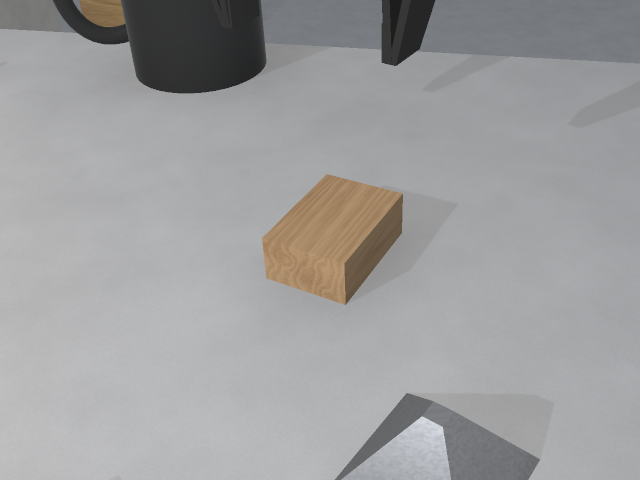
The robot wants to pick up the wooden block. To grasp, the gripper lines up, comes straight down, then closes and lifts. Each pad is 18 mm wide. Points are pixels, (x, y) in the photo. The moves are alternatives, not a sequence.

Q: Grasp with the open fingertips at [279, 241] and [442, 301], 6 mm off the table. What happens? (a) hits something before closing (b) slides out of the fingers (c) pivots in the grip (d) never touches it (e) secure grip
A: e

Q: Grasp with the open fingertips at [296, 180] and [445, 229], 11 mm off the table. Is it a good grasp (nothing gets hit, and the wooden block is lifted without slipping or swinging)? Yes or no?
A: Yes

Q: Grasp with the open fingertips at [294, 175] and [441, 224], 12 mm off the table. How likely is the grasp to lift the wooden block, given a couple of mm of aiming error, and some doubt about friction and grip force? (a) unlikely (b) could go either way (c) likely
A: c

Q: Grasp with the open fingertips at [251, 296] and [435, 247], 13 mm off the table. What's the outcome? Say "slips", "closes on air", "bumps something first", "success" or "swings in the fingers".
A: slips

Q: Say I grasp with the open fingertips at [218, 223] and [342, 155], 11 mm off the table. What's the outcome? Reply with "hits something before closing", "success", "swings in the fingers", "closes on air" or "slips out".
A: closes on air

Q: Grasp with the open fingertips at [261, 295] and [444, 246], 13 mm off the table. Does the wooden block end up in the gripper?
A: No

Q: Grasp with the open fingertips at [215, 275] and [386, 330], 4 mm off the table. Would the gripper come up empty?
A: Yes.

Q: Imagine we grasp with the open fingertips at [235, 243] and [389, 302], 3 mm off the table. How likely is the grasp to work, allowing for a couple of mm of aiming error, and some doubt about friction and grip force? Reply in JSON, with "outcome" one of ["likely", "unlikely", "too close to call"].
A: {"outcome": "likely"}

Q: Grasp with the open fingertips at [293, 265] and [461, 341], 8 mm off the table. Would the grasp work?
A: No
